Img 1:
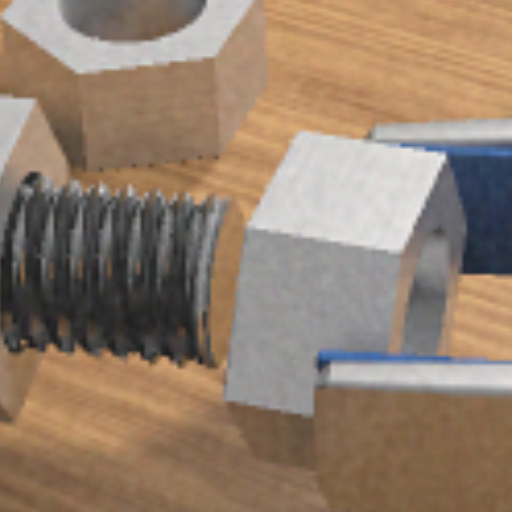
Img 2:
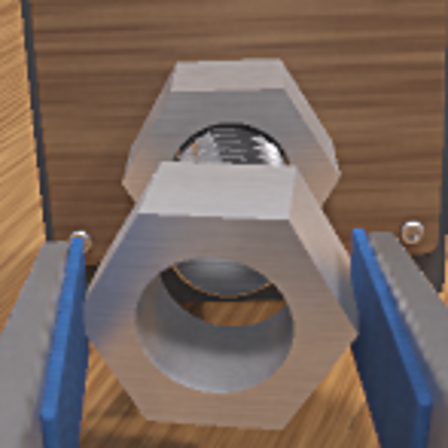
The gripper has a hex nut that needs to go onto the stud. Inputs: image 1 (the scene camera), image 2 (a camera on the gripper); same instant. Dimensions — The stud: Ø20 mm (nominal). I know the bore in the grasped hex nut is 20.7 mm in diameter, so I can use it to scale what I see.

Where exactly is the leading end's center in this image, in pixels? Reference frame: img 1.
[274, 295]

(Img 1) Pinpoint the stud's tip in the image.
[227, 283]

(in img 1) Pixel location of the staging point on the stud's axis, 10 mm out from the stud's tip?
[317, 292]

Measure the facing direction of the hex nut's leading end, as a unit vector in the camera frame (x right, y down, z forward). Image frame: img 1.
[-0.95, -0.14, 0.29]

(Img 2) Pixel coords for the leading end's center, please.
[229, 265]

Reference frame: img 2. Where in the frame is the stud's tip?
[229, 242]

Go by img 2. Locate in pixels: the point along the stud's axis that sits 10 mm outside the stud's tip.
[228, 275]

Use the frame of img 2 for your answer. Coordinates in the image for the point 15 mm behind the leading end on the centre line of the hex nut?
[215, 319]

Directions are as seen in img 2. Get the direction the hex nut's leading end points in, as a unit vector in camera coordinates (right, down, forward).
[0.17, -0.30, 0.94]

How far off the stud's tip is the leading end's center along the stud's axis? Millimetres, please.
5.3 mm

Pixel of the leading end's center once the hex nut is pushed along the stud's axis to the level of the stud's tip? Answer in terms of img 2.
[229, 248]

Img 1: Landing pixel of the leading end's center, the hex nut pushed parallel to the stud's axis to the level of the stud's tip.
[228, 290]

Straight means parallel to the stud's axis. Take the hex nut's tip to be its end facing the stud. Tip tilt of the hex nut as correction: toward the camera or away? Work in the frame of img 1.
As correction, the tip should be tilted 4° toward the camera.

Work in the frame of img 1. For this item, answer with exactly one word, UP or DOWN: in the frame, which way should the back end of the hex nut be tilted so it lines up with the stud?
UP

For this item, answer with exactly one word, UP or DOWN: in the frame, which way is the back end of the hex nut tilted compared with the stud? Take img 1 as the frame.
DOWN

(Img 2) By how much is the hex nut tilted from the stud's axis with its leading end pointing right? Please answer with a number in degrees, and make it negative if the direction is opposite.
6

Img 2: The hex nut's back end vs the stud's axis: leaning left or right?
Left
